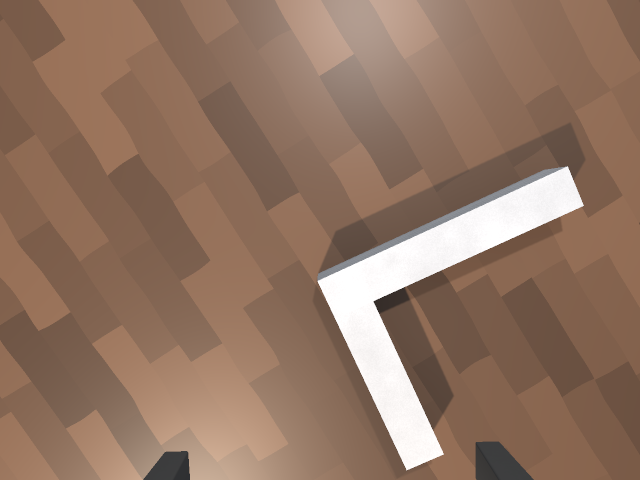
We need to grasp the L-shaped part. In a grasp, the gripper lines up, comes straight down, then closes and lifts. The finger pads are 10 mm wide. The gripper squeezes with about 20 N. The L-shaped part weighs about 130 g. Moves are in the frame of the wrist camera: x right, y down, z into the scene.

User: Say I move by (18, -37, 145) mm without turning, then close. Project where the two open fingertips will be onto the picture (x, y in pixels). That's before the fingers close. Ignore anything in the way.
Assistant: (294, 274) and (414, 269)

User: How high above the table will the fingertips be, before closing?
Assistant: 8 mm

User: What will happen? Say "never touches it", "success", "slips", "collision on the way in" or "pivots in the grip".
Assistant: collision on the way in
